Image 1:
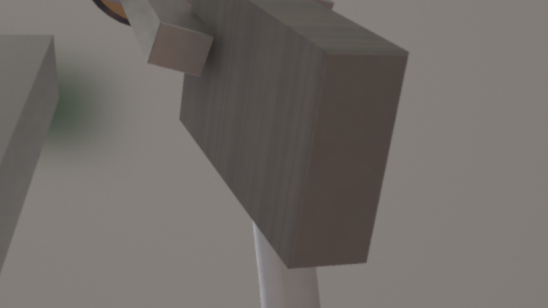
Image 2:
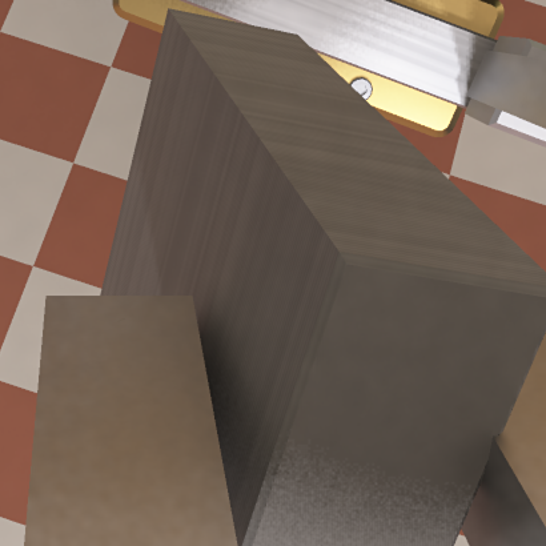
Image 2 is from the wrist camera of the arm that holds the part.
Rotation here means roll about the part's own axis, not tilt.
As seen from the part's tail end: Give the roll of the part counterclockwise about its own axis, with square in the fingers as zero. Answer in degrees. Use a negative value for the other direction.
-12
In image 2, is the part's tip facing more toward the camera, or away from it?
away
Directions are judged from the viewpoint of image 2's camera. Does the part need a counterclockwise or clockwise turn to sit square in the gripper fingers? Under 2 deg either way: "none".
counterclockwise
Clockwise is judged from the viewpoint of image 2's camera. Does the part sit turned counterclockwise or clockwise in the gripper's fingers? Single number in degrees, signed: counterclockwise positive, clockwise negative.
-12
